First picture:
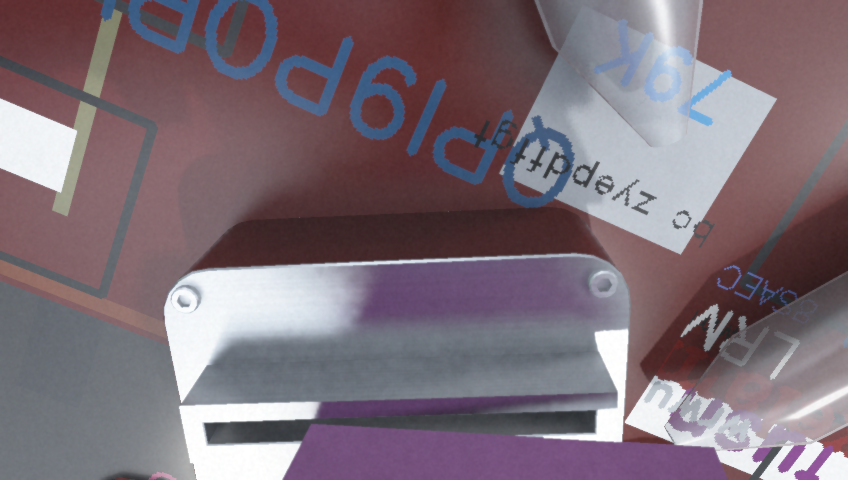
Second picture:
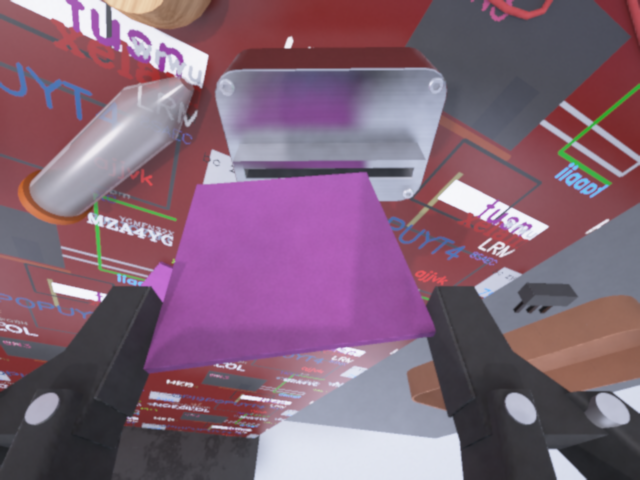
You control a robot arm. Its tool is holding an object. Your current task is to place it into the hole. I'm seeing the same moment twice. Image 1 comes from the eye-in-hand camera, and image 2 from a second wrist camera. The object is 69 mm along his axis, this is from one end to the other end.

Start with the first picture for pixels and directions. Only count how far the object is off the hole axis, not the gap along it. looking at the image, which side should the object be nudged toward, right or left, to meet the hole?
left
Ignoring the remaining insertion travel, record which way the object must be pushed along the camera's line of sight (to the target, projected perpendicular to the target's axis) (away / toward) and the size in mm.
Away, 1 mm
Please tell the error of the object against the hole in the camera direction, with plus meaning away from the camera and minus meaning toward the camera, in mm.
-1 mm
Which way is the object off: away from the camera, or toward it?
toward
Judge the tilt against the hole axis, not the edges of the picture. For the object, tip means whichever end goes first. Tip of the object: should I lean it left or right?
Left.
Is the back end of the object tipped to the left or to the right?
left
